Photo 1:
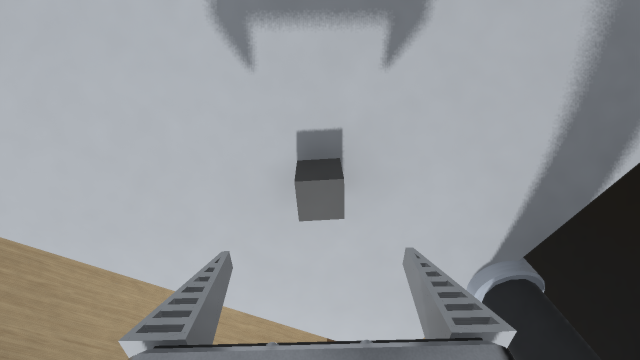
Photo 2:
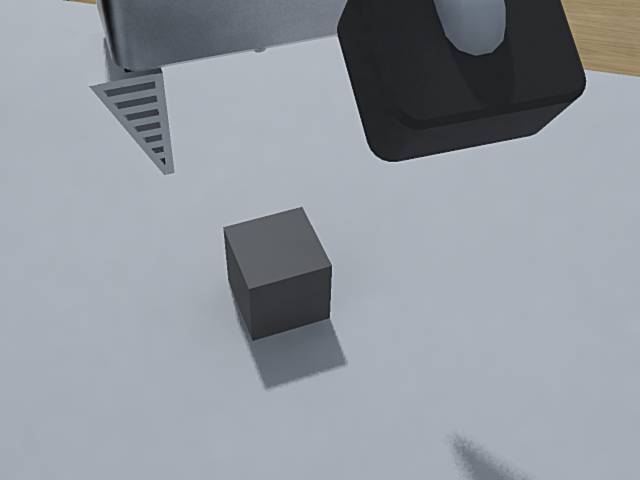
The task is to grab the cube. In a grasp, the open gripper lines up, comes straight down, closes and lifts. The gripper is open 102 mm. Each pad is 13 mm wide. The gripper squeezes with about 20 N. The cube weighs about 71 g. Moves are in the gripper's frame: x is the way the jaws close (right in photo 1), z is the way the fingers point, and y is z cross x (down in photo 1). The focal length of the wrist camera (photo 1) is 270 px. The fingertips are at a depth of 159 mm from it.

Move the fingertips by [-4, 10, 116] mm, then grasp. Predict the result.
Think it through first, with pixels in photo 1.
Open fingertips: [260, 178] and [364, 176]
Their height above the table: 13 mm
Way in: clear.
The fingers overlap it by 30 mm from their tips.
Width at the pads: 42 mm
Once gripped, the pads press on it head-on.
Weight: about 71 g
Center of mass: [320, 188], 7 mm horizontally from the middle of where it's gripped
The pads can hold that.
Answer: It's held firmly, and lifts cleanly.
